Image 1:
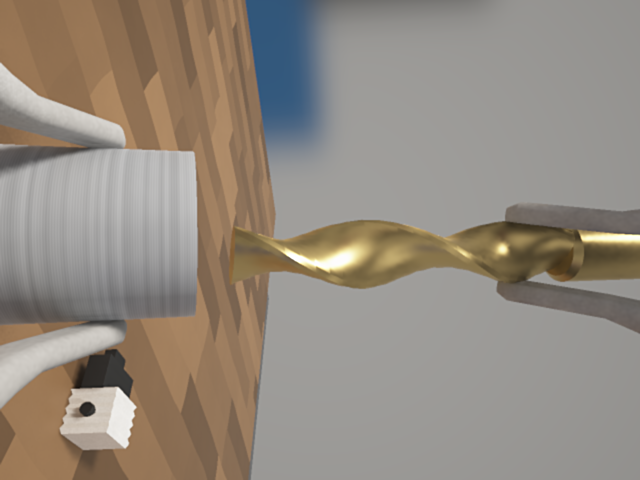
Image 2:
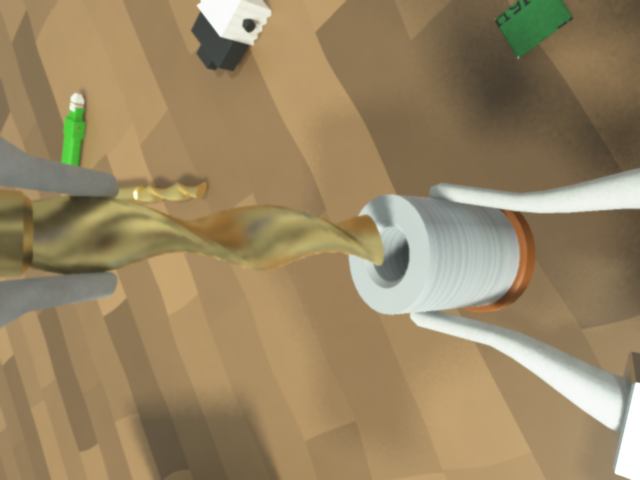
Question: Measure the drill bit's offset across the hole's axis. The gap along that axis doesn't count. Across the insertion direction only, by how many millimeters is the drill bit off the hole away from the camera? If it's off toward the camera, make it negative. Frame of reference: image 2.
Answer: -2.4 mm

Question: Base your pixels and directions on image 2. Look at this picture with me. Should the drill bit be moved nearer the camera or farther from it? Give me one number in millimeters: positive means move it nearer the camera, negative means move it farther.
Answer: -2.4 mm

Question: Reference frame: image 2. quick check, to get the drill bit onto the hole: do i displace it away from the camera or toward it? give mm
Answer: away from the camera, 2.4 mm

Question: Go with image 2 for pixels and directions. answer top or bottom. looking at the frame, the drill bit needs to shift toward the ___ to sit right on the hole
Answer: bottom

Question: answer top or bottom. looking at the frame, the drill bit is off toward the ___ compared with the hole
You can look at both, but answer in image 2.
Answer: top
